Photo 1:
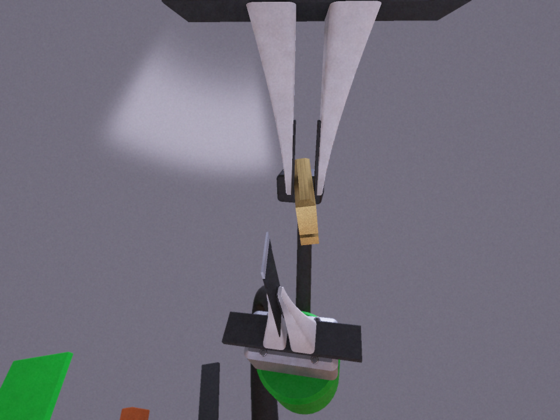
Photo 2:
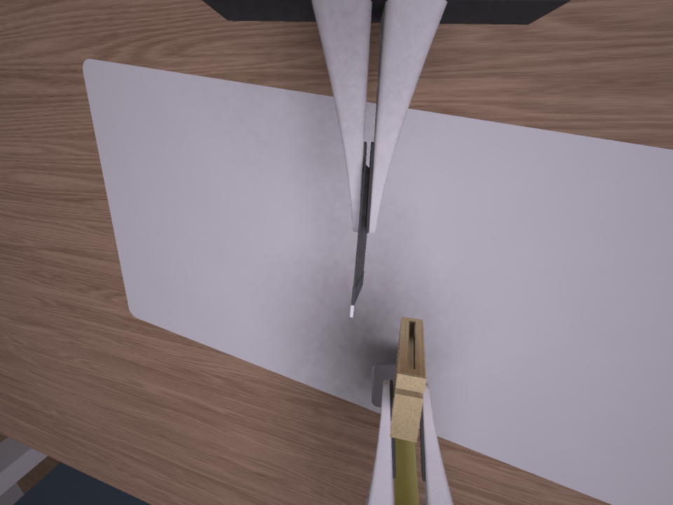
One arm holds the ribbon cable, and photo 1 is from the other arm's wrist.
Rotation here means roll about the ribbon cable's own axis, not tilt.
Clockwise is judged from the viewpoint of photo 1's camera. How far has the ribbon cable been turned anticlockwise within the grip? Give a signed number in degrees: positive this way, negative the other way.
8.2
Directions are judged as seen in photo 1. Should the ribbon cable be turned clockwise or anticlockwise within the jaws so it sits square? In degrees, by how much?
Clockwise, 8.2°
